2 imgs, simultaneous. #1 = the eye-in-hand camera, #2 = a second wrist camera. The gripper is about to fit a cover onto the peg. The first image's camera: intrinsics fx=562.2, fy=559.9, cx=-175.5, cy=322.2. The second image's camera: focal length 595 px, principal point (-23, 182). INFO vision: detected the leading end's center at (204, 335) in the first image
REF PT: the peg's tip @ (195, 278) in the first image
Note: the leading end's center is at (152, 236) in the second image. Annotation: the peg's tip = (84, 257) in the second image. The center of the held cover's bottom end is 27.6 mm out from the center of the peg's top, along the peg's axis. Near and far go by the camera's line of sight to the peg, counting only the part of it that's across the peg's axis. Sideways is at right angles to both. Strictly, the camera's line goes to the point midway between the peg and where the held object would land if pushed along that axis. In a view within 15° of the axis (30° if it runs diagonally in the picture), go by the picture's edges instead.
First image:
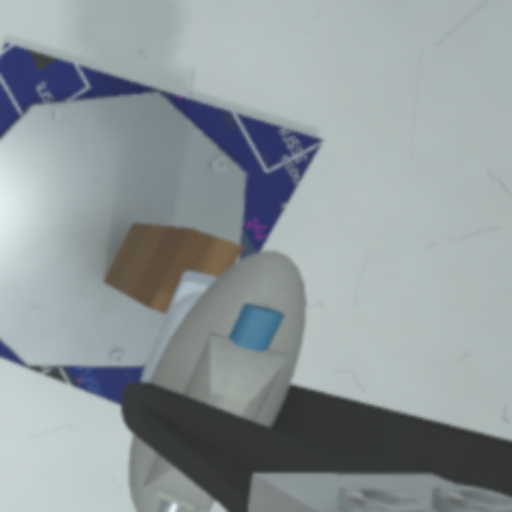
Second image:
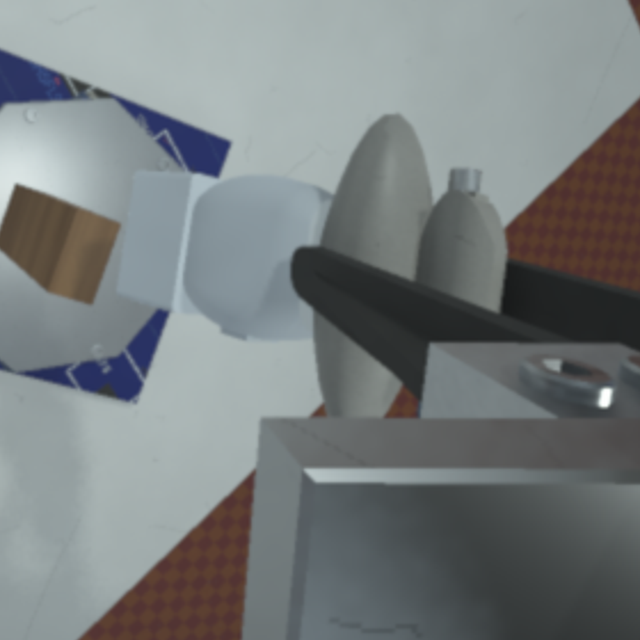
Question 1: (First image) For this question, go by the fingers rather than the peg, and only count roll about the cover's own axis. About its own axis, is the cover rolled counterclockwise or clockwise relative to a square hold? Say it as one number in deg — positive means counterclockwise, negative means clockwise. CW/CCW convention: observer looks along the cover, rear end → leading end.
-11
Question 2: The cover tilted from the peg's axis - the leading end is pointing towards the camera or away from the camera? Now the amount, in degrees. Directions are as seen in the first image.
Away, 16°
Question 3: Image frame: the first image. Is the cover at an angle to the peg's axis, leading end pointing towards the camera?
No
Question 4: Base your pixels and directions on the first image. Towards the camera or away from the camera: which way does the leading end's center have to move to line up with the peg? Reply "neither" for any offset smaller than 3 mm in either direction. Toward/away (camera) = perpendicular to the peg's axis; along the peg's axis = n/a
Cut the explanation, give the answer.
neither
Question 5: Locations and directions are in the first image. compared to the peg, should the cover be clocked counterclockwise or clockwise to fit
clockwise
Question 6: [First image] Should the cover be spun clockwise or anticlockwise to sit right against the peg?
clockwise
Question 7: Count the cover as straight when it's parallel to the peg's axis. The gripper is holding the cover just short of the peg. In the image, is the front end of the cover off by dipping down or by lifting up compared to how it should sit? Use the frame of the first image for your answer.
up
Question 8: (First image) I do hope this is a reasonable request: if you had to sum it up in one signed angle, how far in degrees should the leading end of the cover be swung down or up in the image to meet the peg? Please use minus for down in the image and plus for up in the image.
-10°
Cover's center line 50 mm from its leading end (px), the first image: (208, 401)
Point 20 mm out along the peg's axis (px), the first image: (224, 287)
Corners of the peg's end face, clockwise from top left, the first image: (191, 228), (244, 246), (199, 326), (148, 308)
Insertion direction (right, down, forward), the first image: [0.24, -0.20, 0.95]
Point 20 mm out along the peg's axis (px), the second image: (115, 276)
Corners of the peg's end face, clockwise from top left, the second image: (77, 208), (121, 223), (92, 305), (47, 292)
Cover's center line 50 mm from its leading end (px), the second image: (372, 274)
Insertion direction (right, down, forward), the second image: [-0.23, -0.12, 0.97]
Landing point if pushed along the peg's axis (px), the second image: (104, 217)
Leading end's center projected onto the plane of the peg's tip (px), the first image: (168, 316)
